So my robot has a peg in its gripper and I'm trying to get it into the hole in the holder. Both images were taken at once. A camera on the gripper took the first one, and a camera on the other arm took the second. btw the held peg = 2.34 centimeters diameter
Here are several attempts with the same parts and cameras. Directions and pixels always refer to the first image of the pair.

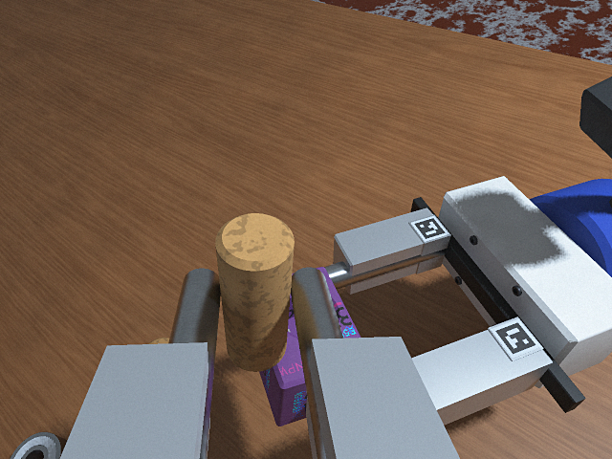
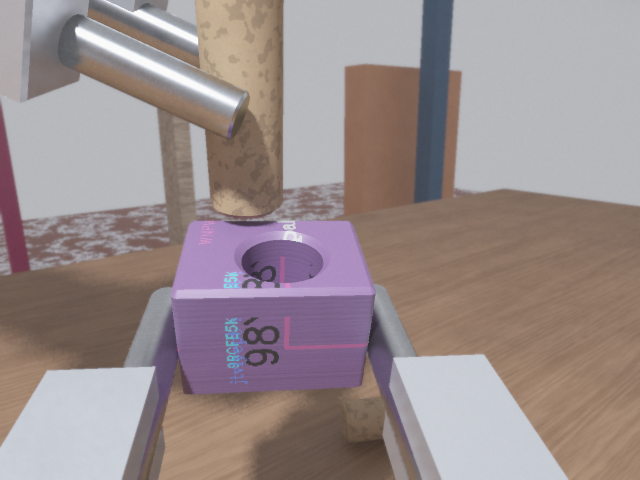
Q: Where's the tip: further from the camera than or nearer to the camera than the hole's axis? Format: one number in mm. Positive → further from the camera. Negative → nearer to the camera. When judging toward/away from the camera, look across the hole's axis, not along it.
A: -20.1
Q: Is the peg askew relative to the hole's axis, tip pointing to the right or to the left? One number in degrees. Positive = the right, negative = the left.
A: 1
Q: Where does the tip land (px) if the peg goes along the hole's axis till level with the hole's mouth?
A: [256, 350]

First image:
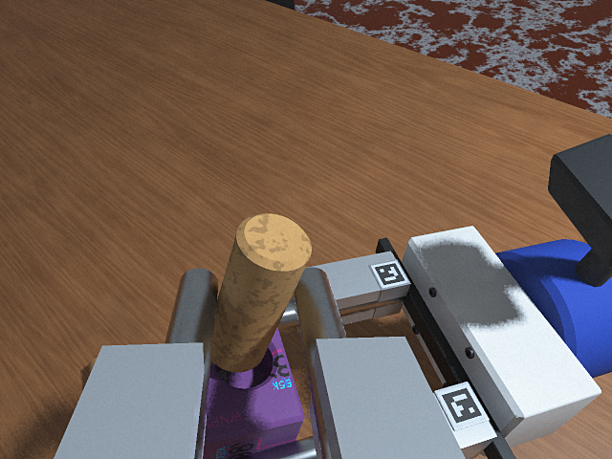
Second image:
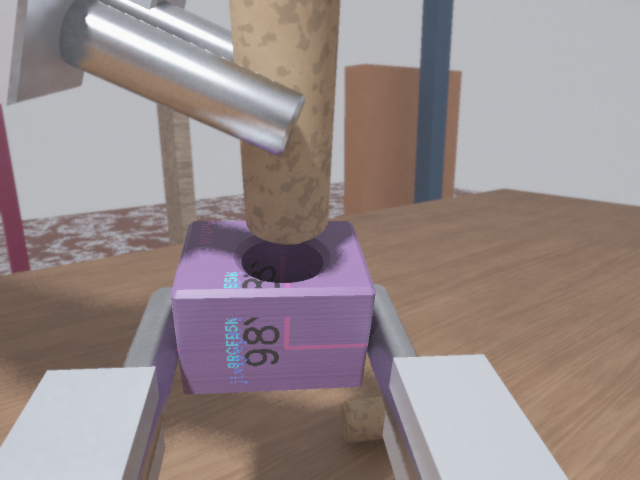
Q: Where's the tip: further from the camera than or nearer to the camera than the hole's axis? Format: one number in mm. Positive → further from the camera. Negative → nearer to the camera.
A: -0.1
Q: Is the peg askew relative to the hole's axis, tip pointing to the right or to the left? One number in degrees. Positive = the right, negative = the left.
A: -7
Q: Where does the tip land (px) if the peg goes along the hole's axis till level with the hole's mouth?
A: [233, 357]

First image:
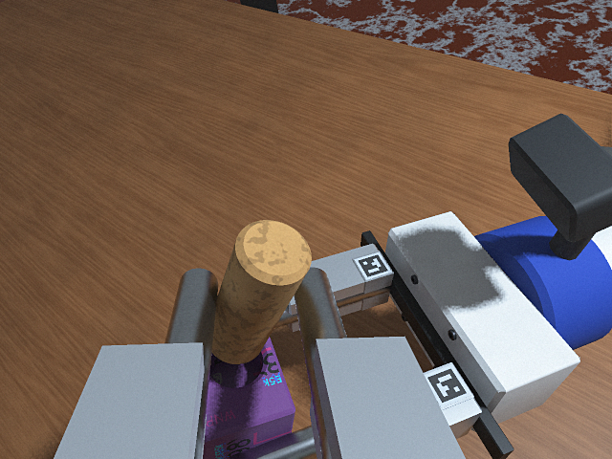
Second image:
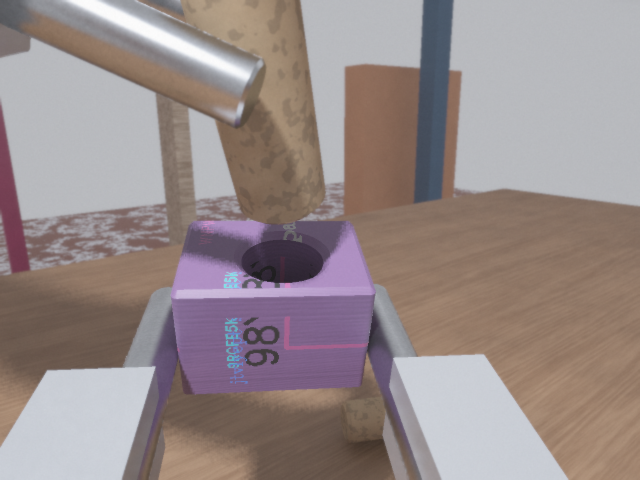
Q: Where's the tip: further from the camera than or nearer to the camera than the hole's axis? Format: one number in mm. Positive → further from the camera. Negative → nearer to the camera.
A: -0.1
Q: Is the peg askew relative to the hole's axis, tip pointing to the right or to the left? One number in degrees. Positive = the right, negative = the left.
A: -11
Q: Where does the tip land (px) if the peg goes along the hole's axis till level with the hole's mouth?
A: [235, 359]

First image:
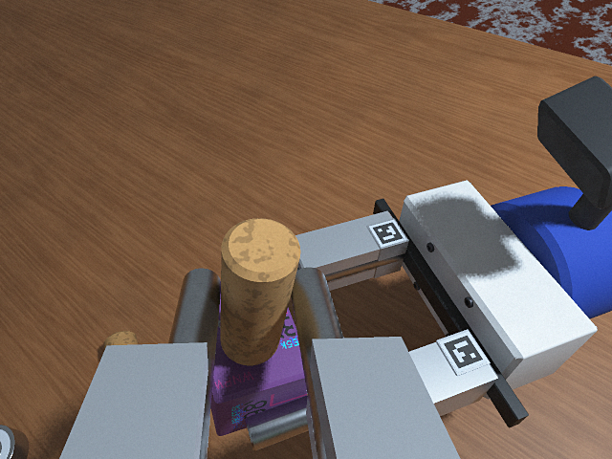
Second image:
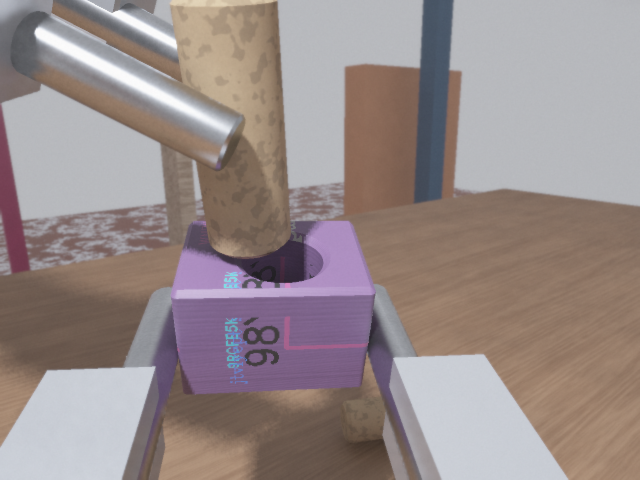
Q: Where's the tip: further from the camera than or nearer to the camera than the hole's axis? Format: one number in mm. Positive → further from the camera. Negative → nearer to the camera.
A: -9.7
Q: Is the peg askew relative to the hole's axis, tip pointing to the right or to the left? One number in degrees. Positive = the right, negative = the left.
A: -2
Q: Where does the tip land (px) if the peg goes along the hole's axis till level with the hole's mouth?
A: [249, 342]
